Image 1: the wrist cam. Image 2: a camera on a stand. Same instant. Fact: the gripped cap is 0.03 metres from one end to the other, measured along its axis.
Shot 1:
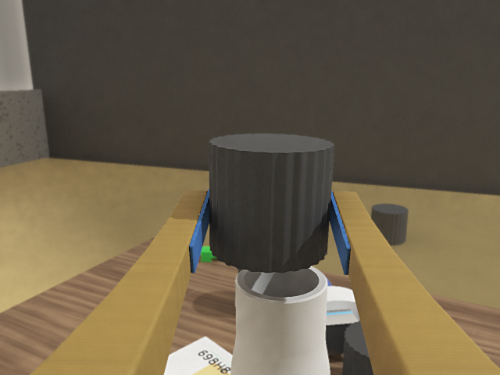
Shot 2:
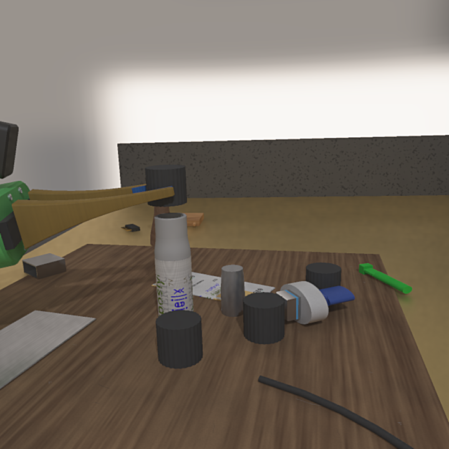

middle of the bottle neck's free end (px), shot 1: (281, 278)
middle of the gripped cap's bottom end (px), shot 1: (268, 246)
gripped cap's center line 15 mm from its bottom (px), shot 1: (269, 195)
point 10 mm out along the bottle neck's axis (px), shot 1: (281, 246)
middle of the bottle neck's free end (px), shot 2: (170, 215)
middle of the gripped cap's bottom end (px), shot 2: (167, 202)
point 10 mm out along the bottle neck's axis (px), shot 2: (169, 203)
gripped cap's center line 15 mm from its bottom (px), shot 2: (166, 185)
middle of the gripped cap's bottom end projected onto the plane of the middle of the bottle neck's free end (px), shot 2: (168, 214)
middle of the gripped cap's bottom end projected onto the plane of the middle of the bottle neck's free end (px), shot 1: (268, 280)

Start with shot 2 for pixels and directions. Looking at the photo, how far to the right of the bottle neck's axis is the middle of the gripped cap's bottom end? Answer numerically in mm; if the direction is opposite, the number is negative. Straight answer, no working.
-1.9

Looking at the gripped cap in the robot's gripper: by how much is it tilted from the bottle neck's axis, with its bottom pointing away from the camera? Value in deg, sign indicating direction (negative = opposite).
+1.3

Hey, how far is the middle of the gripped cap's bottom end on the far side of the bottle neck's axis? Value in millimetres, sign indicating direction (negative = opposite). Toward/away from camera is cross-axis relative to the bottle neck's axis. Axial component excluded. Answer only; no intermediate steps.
+3.7

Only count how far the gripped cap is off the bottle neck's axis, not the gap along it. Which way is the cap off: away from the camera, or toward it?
away

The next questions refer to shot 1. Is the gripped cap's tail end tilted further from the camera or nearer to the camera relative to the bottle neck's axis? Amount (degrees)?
0.1 deg nearer
